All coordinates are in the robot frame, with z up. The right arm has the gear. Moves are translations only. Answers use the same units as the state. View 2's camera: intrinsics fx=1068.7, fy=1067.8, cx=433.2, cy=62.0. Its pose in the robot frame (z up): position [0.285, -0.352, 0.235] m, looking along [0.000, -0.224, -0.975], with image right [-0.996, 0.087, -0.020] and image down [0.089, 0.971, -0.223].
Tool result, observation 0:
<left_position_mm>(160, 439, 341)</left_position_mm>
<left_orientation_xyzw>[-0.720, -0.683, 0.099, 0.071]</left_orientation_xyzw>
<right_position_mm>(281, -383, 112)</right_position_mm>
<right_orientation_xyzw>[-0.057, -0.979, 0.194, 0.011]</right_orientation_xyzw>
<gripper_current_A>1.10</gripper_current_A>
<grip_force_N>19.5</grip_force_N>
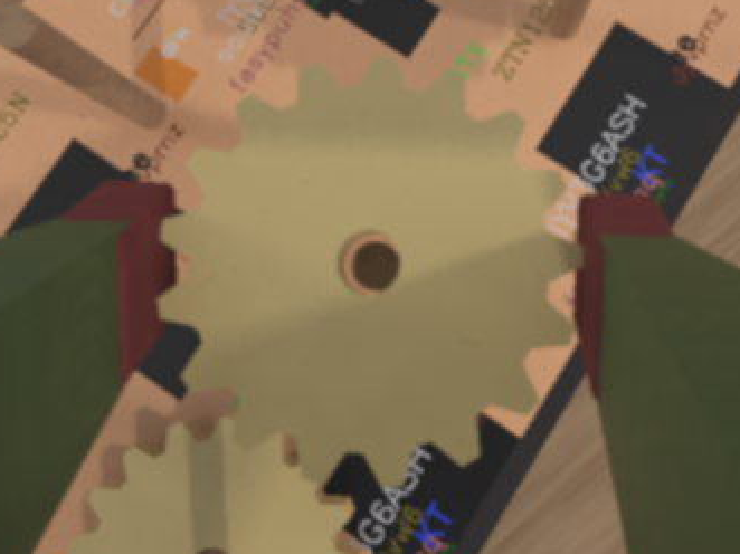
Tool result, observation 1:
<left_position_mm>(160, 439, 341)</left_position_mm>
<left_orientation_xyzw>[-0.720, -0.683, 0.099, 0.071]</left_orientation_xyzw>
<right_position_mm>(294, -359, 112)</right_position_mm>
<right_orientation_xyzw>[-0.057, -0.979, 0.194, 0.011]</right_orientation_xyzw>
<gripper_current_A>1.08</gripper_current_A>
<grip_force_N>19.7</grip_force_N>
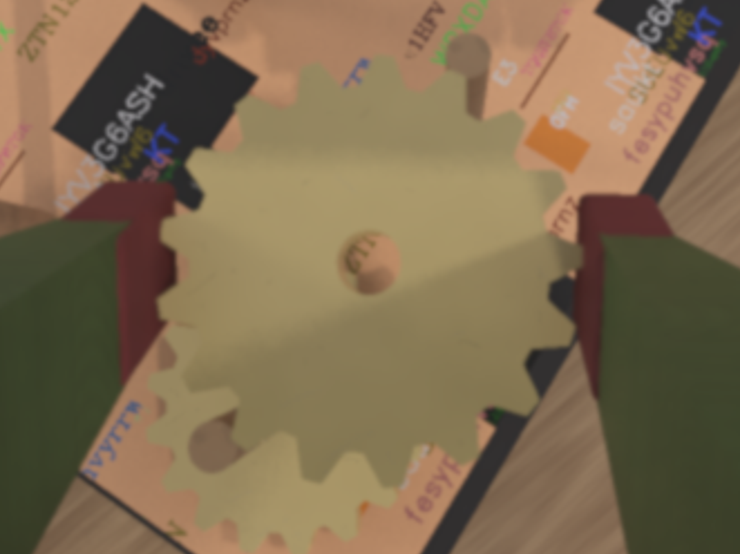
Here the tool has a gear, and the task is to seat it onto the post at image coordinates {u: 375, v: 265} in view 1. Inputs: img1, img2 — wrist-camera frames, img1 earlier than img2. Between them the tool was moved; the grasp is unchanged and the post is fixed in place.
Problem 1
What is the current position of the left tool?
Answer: (160, 439, 341)

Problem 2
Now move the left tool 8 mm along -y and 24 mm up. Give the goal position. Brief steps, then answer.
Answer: Now at (160, 439, 341)
Move by (0, -8, 24)
x: 160 + 0 = 160
y: 439 - 8 = 431
z: 341 + 24 = 365
Final answer: (160, 431, 365)
